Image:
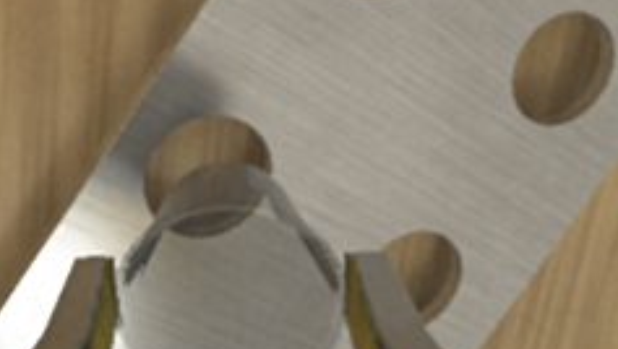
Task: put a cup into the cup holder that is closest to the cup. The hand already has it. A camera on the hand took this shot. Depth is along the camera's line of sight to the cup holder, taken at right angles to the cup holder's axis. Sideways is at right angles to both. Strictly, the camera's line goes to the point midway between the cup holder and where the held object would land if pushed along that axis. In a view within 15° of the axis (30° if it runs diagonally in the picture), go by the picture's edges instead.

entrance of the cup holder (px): (209, 178)
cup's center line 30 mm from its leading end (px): (230, 298)
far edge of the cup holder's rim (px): (239, 225)
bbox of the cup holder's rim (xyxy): [143, 115, 272, 238]
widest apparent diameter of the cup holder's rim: 135 px
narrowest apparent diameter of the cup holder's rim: 115 px
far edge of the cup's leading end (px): (256, 271)
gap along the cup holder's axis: 16 mm
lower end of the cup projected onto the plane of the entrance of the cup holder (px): (207, 188)
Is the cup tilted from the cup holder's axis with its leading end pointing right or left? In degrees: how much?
right, 16 deg
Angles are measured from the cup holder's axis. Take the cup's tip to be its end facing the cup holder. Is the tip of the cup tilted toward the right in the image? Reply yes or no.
yes
